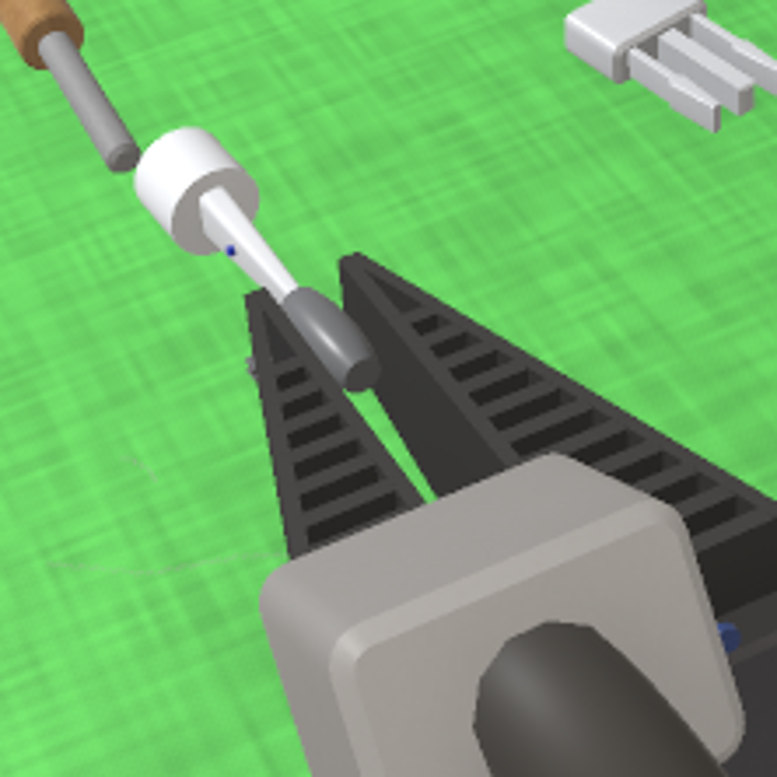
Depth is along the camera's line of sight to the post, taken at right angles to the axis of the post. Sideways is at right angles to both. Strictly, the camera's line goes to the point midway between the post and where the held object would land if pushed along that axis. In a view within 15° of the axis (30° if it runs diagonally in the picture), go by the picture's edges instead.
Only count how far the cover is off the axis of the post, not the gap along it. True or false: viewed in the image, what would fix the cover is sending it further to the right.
False
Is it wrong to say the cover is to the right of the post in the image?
No
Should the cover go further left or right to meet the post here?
left
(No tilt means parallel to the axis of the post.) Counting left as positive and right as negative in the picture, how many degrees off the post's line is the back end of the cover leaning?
-6.0°
